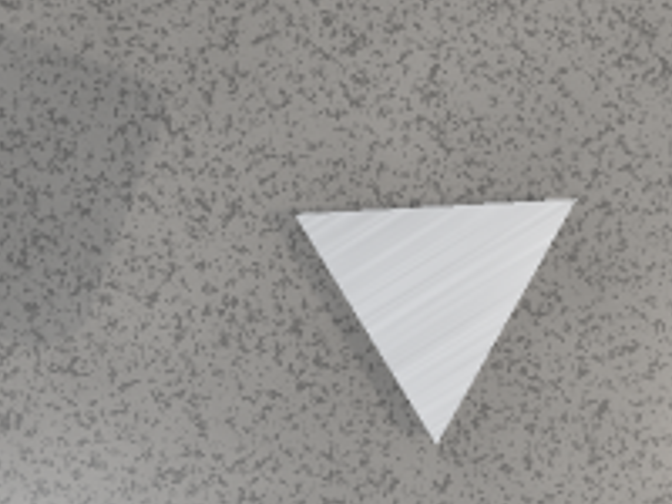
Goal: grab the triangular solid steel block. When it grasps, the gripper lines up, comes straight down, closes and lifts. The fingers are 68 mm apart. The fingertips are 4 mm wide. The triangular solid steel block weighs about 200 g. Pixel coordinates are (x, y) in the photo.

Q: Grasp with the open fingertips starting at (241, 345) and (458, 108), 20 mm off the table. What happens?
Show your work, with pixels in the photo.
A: Way in: clear.
Between the pads: nothing. They close 3 mm short of it.
Answer: The fingers miss it, and close on air.
